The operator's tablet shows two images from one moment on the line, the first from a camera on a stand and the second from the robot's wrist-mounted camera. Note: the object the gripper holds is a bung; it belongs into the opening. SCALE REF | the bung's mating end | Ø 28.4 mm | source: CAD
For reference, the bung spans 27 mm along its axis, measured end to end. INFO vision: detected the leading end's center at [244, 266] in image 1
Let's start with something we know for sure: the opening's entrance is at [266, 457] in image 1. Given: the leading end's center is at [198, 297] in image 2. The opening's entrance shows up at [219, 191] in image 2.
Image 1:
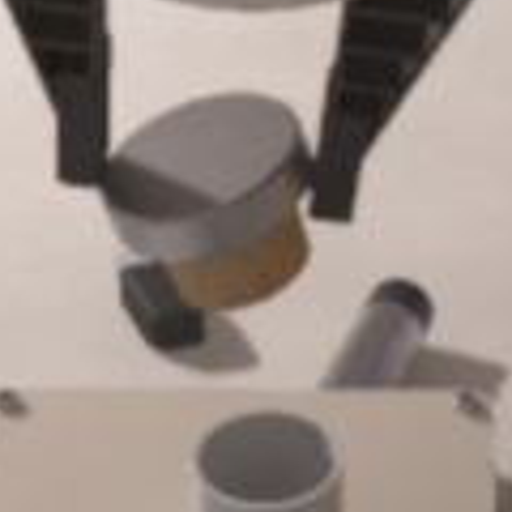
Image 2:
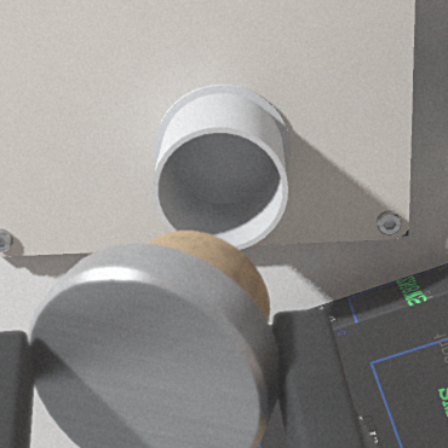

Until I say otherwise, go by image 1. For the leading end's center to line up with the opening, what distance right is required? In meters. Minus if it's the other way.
0.003
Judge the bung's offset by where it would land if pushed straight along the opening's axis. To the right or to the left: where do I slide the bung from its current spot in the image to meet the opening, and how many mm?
To the right, 3 mm
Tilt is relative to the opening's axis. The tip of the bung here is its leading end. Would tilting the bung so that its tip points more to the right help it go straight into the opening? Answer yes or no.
no
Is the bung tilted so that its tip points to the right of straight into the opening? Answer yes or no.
yes
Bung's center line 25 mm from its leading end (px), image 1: [201, 162]
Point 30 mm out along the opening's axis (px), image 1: [261, 342]
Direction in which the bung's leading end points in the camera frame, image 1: [0.28, 0.70, 0.66]
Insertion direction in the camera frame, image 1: [0.00, 0.74, 0.68]
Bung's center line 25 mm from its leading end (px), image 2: [144, 379]
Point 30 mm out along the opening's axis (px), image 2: [216, 249]
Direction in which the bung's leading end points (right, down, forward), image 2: [0.34, -0.41, 0.85]
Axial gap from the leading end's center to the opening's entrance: 0.049 m
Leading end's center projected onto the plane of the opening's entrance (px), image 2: [208, 192]
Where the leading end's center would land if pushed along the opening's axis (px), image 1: [253, 456]
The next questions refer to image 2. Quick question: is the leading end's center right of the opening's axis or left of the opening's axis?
Left
